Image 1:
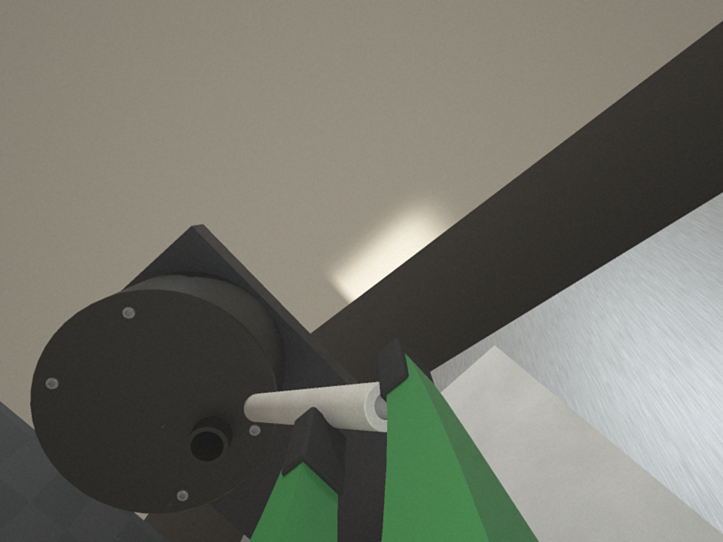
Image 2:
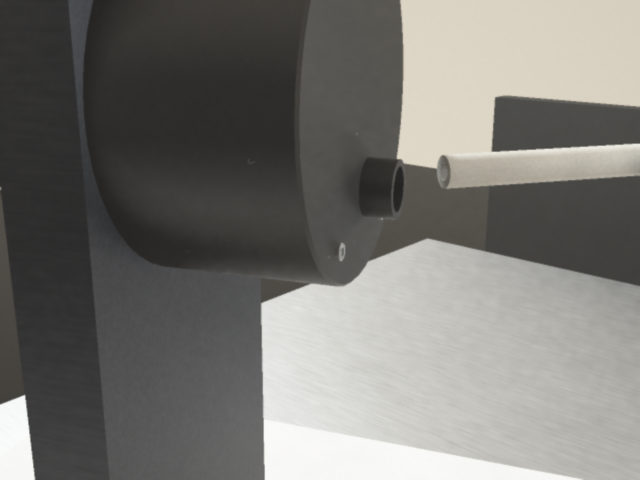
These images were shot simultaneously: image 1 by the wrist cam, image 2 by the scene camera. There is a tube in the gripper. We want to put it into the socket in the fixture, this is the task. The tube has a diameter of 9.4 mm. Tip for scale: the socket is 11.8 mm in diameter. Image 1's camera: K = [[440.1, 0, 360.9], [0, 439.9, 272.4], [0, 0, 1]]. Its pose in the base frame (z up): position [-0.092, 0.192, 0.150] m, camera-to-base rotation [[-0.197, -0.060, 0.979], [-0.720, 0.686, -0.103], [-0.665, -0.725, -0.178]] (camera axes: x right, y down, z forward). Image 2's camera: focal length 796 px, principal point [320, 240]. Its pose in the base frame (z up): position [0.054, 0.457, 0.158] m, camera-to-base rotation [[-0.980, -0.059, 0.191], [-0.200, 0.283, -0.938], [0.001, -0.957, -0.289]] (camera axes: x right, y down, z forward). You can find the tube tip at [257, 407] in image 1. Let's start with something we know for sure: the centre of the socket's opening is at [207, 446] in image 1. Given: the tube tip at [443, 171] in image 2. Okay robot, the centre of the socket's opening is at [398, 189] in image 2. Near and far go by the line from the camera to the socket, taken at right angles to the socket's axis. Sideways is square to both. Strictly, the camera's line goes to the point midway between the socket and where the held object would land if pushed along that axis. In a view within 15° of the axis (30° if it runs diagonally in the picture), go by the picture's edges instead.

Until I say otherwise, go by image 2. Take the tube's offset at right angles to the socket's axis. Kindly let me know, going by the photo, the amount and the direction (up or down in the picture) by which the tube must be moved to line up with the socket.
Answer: Down, 5.5 mm
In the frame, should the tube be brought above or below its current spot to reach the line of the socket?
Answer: Below
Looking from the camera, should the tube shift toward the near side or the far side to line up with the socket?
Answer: Near side
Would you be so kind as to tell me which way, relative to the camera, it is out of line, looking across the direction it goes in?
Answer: Away from the camera
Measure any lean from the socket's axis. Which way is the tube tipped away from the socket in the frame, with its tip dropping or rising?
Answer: dropping
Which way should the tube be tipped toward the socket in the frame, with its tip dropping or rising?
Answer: rising
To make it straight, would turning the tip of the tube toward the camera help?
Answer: No
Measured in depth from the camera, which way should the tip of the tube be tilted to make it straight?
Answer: Away from the camera
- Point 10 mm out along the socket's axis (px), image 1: [200, 461]
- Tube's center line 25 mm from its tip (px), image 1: [281, 407]
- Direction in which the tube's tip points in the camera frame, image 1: [-0.49, 0.26, 0.83]
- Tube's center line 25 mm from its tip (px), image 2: [524, 166]
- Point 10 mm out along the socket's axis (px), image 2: [437, 192]
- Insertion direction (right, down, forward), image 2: [-0.95, -0.09, 0.31]
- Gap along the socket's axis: 6.8 mm
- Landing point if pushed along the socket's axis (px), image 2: [419, 170]
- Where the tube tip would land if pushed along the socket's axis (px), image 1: [259, 399]
